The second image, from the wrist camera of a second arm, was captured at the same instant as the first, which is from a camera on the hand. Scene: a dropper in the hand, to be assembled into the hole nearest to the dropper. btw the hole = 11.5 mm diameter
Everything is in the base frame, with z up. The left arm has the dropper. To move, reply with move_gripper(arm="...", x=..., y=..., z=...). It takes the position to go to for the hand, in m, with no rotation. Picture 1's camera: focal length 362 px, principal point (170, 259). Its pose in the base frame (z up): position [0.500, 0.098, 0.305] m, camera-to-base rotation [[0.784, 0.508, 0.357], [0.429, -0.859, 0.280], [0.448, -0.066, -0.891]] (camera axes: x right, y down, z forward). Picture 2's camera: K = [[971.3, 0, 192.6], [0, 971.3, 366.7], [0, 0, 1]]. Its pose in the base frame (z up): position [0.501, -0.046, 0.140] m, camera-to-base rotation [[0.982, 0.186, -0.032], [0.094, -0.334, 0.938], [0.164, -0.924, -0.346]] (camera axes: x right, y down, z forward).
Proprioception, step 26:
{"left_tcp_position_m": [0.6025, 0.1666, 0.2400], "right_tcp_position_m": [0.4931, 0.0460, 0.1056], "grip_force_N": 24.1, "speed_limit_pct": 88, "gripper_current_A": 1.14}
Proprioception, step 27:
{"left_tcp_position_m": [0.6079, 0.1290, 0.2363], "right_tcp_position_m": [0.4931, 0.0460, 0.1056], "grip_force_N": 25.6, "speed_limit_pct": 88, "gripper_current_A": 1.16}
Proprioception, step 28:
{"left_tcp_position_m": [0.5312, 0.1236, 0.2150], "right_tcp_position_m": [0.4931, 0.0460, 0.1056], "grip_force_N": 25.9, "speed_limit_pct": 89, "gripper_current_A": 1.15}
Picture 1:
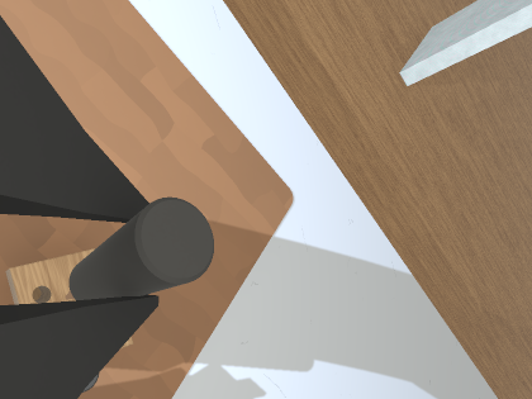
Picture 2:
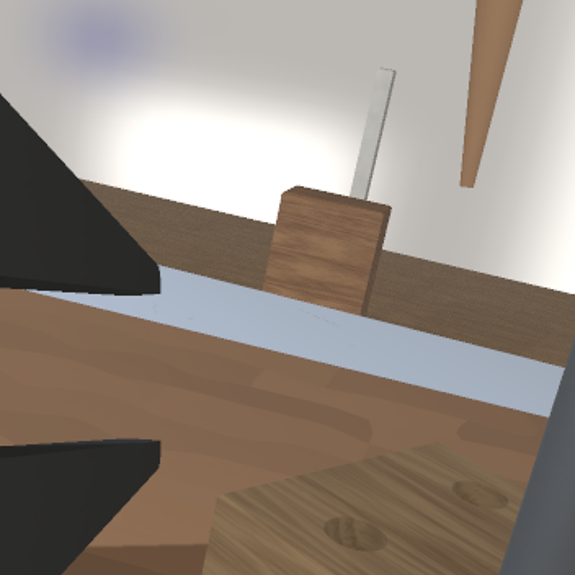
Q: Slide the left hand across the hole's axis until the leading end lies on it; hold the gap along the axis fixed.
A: move_gripper(arm="left", x=0.5275, y=0.1216, z=0.2150)

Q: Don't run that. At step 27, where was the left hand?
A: [0.6079, 0.1290, 0.2363]
